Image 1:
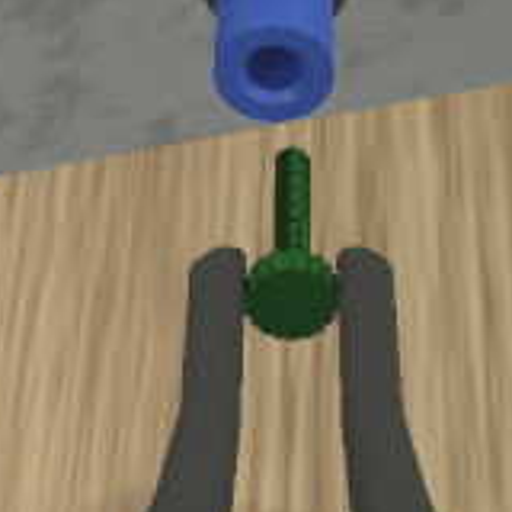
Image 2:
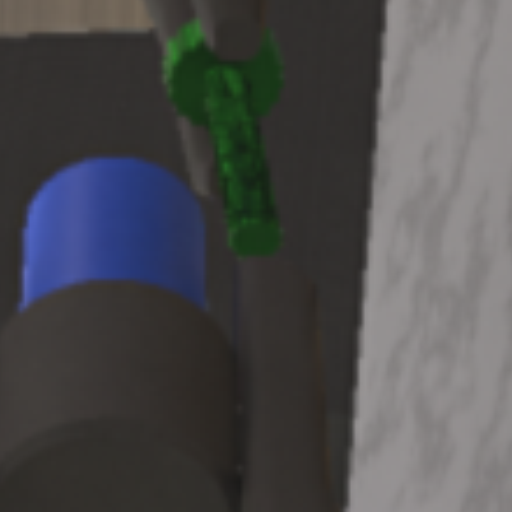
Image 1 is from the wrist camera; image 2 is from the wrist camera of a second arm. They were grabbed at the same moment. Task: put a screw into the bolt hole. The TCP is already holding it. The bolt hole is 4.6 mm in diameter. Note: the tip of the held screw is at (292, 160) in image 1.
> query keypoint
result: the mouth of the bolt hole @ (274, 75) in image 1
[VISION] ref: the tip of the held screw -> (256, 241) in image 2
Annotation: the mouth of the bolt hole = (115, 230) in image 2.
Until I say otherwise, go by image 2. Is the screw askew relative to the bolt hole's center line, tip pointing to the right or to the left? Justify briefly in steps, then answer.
Tip at (256, 241)
10 mm back along its center line: (236, 139)
If it were straight, that would be at (251, 139)
The difference has a component of 14.5 px to the left
At about 17.01 px/mm, that's 14.5 / 17.01 = 0.9 mm
Its rear end leans asin(0.9 / 10) = 5° that way, so its tip points to the right
Answer: Right
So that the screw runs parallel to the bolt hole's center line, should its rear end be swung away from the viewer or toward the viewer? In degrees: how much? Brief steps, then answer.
Tip at (256, 241)
10 mm back along its center line: (236, 139)
If it were straight, that would be at (251, 139)
The difference has a component of 1.4 px toward the viewer
At about 13.98 px/mm, that's 1.4 / 13.98 = 0.1 mm
Its rear end leans asin(0.1 / 10) = 1° that way, so its tip points away from the viewer
Answer: 1° away
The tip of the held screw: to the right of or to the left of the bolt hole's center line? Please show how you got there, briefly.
Tip at (256, 241), bolt hole at (115, 230)
Gap along the axis ≈ 1.3 mm
Pushed straight in, it lands at (257, 255)
Its miss has a component of 141.4 px to the right
Scale that way ≈ 18.06 px/mm
Offset = 141.4 / 18.06 = 7.8 mm
Answer: Right
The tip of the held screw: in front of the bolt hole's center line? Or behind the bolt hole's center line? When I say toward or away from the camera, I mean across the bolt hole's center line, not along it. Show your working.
Image 2: tip at (256, 241), bolt hole at (115, 230)
Image 1: tip at (292, 160), bolt hole at (274, 75)
Let g be the gap along the axis, d the offset away from image 2's camera, and s the offset to the right in image 2
s ≈ 7.8 mm
In image 2 it looks -0.5 mm out along the axis: 0.59 g - 0.8 d + 0.03 s = -0.5
In image 1 it looks 1.6 mm across the axis (right is positive): 1.0 d - 0.04 s = 1.6
Solving: g = 1.3 mm, d = 1.9 mm
Answer: Behind
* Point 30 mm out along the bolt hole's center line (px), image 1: (270, 348)
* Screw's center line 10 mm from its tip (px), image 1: (291, 235)
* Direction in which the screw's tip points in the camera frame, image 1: [0.02, -0.61, 0.79]
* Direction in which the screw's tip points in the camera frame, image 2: [0.08, 0.59, -0.81]
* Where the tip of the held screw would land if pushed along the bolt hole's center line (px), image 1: (292, 150)
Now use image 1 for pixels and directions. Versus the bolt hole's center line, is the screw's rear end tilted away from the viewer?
No
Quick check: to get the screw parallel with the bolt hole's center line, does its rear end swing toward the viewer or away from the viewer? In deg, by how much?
5° away
